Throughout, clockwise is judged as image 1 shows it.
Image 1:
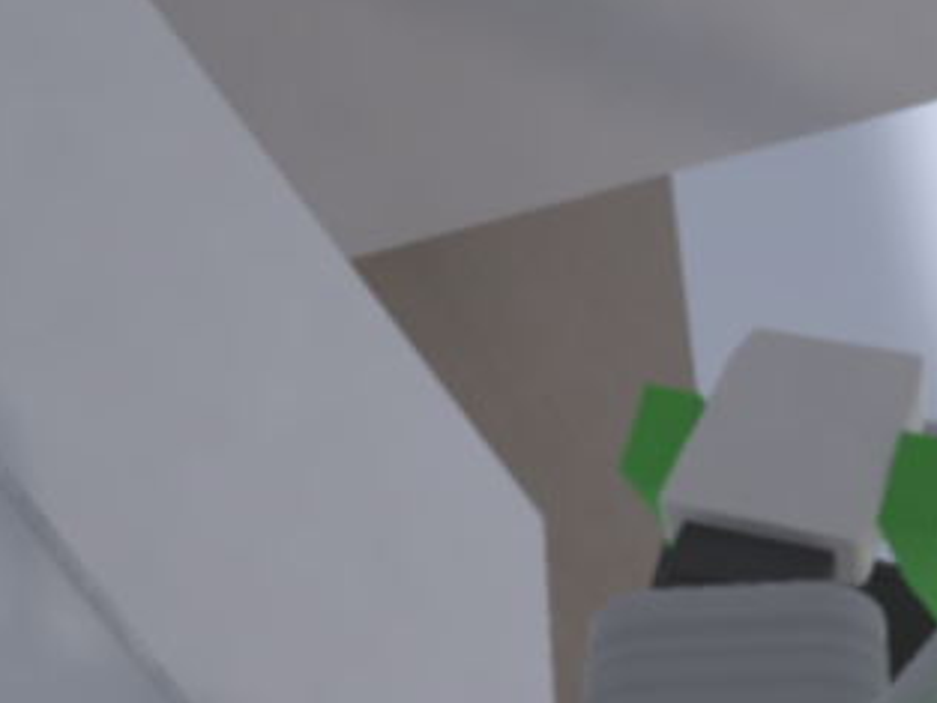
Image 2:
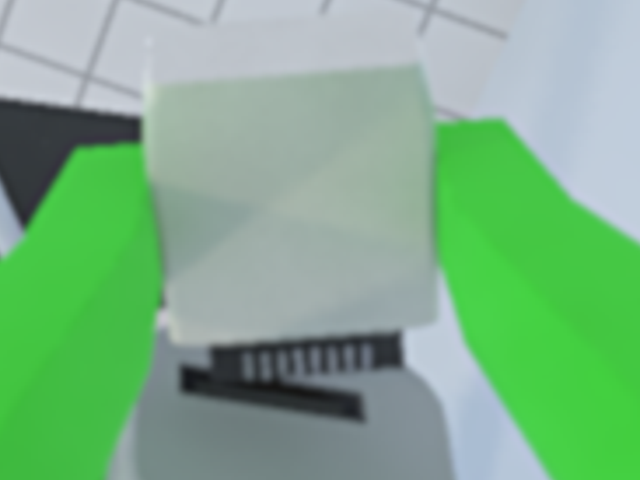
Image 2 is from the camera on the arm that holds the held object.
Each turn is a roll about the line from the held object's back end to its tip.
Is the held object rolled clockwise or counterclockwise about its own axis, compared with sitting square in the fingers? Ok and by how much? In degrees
0°
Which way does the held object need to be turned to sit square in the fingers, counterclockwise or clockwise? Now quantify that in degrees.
0°
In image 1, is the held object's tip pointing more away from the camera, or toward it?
toward
